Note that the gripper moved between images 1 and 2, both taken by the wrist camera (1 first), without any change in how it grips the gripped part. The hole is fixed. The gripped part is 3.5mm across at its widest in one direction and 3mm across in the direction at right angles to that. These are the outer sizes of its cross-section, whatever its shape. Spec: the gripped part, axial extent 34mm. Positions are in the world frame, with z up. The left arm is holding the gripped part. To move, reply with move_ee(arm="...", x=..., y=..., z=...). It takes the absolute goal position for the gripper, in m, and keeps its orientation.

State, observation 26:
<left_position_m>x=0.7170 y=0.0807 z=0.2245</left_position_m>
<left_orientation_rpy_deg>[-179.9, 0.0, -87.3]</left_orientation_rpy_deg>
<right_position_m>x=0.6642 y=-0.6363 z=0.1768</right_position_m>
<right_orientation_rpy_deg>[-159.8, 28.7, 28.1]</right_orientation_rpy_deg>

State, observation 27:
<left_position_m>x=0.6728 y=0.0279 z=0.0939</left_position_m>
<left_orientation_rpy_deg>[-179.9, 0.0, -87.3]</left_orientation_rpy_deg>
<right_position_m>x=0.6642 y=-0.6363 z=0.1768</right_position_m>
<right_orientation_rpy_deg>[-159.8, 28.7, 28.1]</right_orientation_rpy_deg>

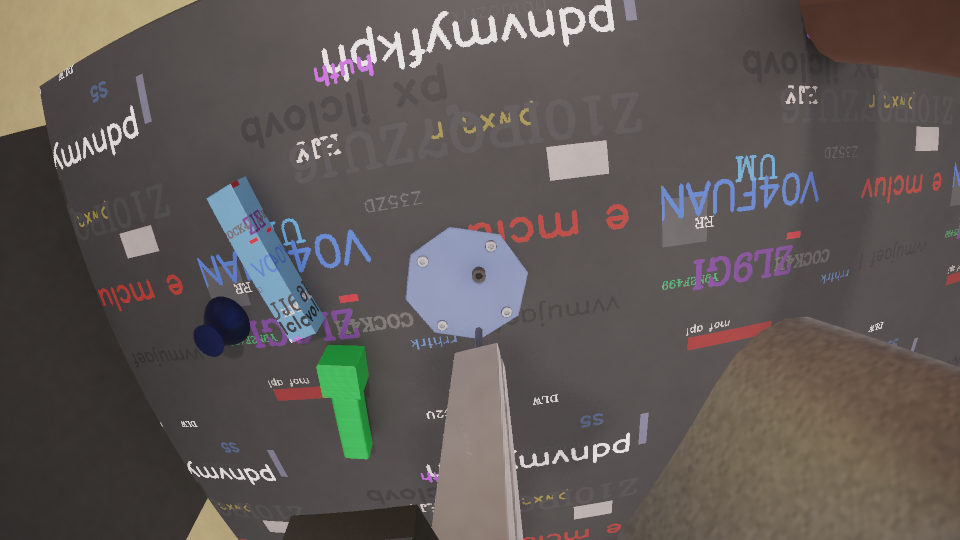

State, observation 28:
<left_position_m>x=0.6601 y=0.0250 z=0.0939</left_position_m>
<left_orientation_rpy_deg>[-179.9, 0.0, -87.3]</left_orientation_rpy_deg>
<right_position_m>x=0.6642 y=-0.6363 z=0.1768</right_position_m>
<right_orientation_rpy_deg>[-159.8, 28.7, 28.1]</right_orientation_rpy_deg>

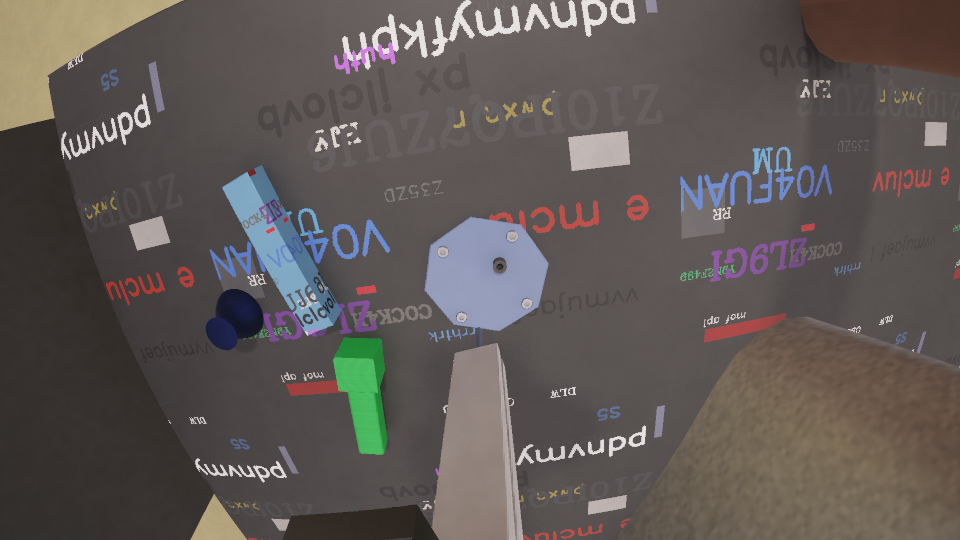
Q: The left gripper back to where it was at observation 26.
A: move_ee(arm="left", x=0.7170, y=0.0807, z=0.2245)

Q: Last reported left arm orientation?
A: [-179.9, 0.0, -87.3]

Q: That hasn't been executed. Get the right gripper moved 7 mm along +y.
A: move_ee(arm="right", x=0.6642, y=-0.6293, z=0.1768)
